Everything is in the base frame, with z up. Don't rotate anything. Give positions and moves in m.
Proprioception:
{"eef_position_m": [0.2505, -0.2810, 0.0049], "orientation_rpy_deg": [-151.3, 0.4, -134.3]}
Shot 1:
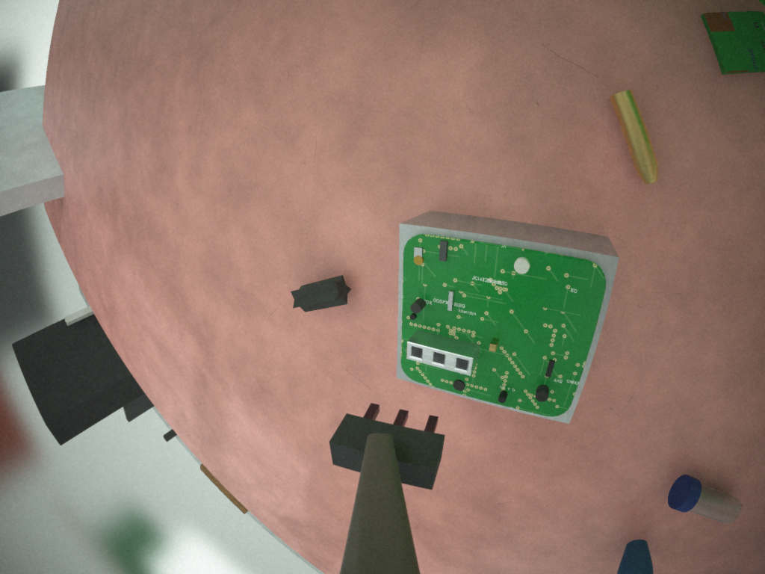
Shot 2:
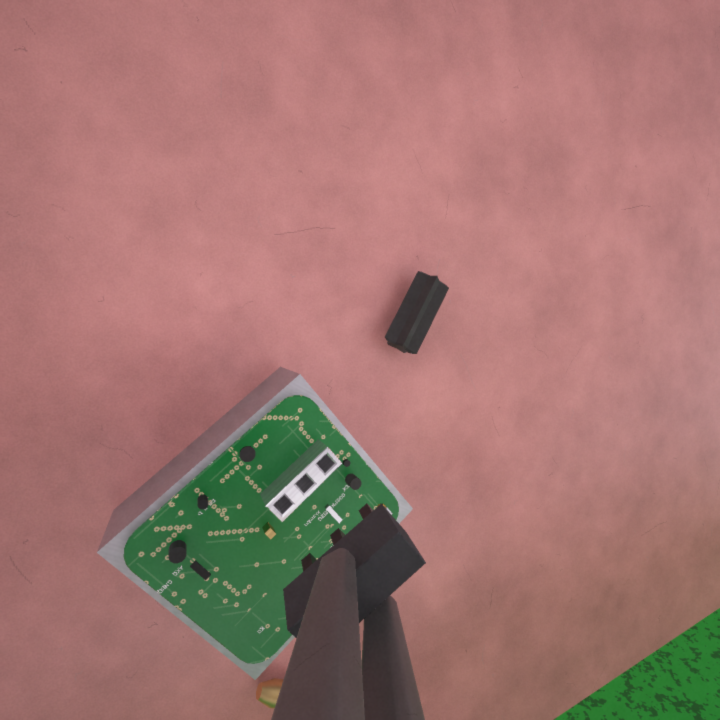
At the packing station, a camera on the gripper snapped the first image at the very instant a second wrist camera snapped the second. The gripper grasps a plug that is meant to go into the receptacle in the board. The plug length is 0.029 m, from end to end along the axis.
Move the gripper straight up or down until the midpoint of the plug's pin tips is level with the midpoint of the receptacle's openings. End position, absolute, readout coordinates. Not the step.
[0.2505, -0.2810, -0.0385]

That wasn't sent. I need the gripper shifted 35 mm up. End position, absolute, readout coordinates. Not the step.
[0.2505, -0.2810, 0.0399]

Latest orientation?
[-151.3, 0.4, -134.3]
